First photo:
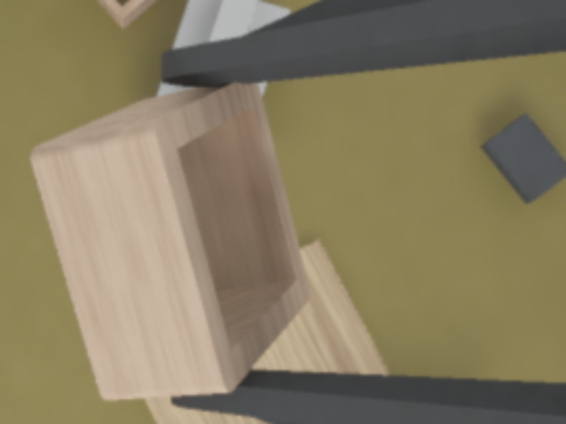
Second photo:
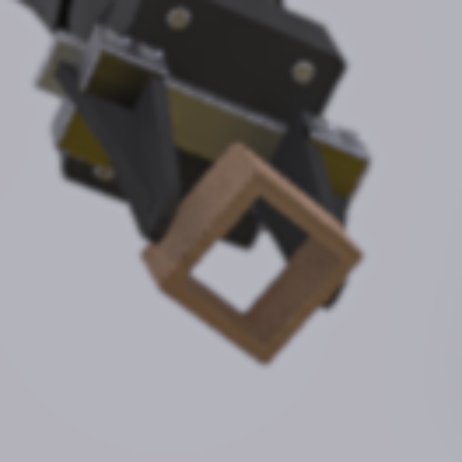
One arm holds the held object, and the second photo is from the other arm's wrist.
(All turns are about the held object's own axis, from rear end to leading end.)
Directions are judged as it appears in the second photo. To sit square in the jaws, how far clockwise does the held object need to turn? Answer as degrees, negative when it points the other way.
-16.5
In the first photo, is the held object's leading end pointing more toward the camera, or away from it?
Away
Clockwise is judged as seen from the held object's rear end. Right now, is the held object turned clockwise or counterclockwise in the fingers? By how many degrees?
16.5 degrees counterclockwise
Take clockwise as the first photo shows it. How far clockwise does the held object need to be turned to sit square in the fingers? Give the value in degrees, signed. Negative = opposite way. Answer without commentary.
16.5
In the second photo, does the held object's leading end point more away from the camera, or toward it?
Toward
